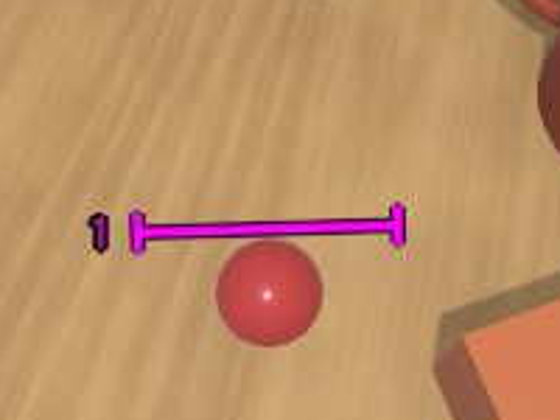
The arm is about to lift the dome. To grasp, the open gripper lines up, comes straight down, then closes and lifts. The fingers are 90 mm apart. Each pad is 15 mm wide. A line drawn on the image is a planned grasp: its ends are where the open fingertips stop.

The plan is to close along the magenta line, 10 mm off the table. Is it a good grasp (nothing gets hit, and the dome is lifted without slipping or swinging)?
No.
